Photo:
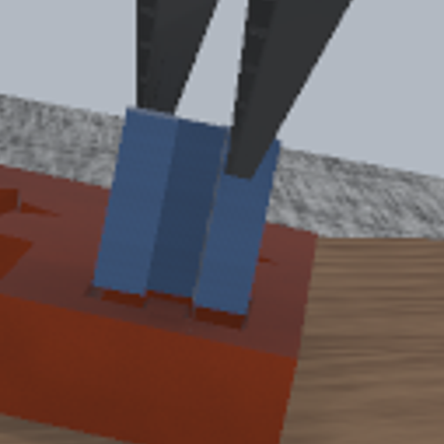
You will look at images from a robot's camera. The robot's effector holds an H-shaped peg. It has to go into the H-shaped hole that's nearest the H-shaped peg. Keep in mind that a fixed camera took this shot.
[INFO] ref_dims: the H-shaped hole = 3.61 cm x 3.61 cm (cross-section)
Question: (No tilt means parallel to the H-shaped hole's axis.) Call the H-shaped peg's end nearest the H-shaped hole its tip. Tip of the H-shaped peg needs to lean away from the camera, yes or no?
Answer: Yes
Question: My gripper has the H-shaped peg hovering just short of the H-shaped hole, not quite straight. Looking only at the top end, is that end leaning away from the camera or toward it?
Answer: Away from the camera.
